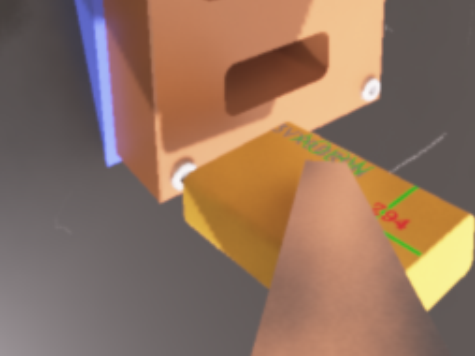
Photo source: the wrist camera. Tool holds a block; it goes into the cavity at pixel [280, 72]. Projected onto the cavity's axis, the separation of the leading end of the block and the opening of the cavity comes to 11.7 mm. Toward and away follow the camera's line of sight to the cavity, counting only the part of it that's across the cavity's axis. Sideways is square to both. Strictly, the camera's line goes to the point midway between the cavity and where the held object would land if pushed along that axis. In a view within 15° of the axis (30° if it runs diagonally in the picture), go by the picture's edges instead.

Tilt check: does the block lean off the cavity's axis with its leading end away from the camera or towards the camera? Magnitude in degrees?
towards, 1 degree

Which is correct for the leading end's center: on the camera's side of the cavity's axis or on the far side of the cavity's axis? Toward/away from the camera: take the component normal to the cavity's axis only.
camera's side

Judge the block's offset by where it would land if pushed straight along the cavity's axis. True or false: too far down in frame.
True

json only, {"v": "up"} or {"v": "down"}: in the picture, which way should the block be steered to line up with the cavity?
{"v": "up"}

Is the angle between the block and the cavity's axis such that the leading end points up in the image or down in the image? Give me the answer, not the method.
down

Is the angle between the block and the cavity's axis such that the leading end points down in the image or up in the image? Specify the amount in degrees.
down, 5 degrees

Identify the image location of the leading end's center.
(241, 168)

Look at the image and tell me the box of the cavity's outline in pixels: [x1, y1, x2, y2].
[223, 28, 329, 120]

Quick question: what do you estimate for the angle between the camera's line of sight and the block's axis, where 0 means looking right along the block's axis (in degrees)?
50 degrees

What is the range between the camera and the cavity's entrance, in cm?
15.5 cm

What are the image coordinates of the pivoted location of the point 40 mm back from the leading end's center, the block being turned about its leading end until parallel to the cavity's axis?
(384, 289)

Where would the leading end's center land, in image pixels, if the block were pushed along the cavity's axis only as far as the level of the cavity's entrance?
(211, 143)

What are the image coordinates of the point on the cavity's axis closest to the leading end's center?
(312, 91)
